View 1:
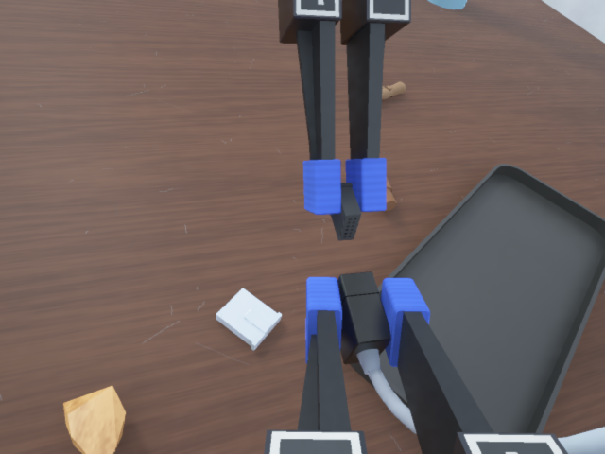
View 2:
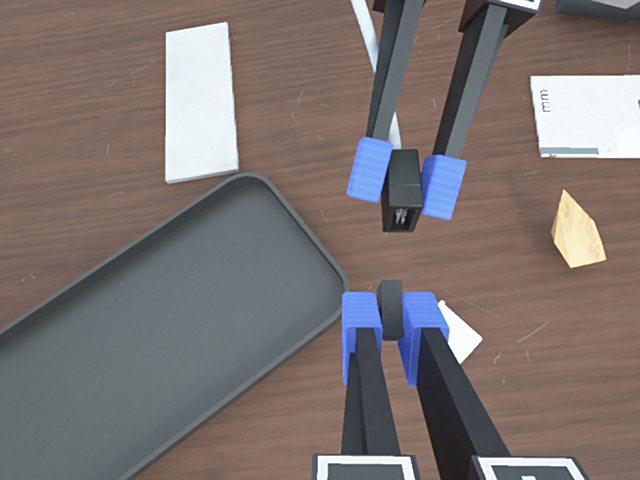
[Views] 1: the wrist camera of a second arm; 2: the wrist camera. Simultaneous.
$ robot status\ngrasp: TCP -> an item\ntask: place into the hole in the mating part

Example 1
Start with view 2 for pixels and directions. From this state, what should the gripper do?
Swing the item's back end 3° right and 7° towards the camera, pivoting on its leading end. Shift the item 6.1 mm right and 1.6 mm away from the camera. Then guide it straight in.
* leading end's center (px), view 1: (349, 228)
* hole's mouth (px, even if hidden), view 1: (349, 286)
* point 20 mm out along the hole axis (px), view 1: (336, 240)
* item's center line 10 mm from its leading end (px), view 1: (343, 210)
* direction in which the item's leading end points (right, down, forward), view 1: [0.17, 0.74, -0.65]
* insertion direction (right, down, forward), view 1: [0.18, 0.81, -0.55]
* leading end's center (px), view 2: (388, 284)
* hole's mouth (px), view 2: (402, 220)
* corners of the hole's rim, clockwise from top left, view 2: (395, 209), (415, 209), (408, 230), (389, 229)
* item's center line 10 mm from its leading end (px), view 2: (389, 314)
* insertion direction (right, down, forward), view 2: [0.01, -0.91, 0.42]
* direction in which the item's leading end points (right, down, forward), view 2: [0.04, -0.95, 0.31]
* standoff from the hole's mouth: 24.8 mm
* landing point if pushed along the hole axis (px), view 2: (384, 219)
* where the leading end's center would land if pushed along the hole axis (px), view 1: (366, 284)

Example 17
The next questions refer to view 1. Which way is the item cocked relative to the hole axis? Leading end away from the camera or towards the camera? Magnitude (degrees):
7° towards

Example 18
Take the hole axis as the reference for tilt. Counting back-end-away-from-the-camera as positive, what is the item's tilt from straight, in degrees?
7 degrees
